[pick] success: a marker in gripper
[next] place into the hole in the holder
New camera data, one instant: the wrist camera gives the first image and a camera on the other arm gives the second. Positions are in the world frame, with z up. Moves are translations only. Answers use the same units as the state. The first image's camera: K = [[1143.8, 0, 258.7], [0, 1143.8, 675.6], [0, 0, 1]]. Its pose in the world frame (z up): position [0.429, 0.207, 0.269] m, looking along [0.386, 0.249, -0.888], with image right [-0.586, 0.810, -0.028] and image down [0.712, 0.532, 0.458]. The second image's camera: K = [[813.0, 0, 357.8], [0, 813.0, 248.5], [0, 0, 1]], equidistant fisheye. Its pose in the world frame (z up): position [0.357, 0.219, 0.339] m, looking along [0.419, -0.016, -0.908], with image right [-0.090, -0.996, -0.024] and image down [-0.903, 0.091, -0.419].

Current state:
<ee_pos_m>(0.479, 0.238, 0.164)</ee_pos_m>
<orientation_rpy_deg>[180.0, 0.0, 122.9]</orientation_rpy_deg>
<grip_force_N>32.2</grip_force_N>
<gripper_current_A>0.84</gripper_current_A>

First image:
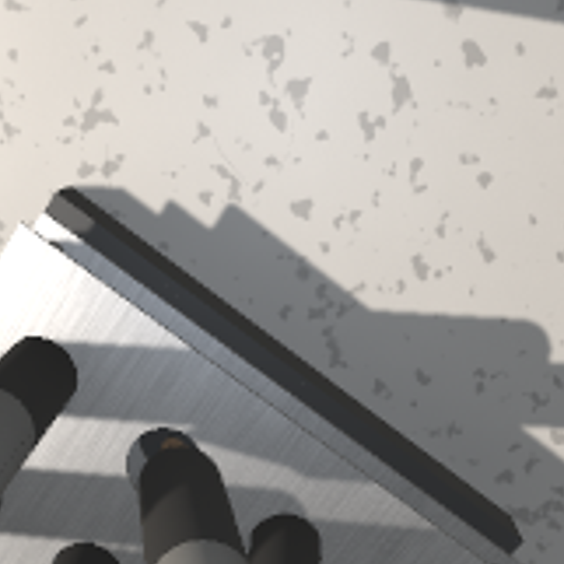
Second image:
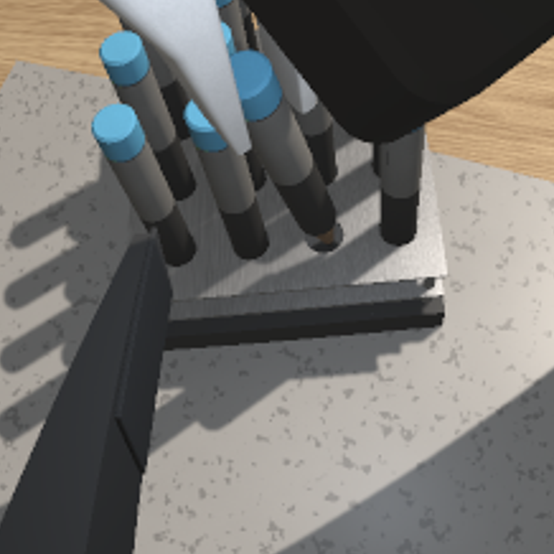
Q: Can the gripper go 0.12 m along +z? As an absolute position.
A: (0.479, 0.238, 0.284)
